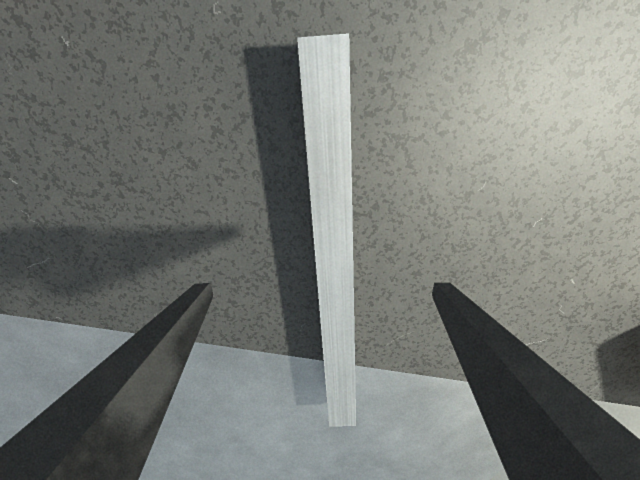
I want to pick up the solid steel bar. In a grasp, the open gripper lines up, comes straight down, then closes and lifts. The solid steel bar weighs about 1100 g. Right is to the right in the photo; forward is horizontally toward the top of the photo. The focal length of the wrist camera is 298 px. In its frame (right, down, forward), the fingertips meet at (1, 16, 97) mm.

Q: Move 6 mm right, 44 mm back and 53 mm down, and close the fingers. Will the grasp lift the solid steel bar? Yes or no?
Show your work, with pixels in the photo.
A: Open fingertips: (267, 298) and (398, 298)
Their height above the table: 33 mm
Way in: clear.
Between the pads: nothing. They close 5 mm short of it.
Answer: No
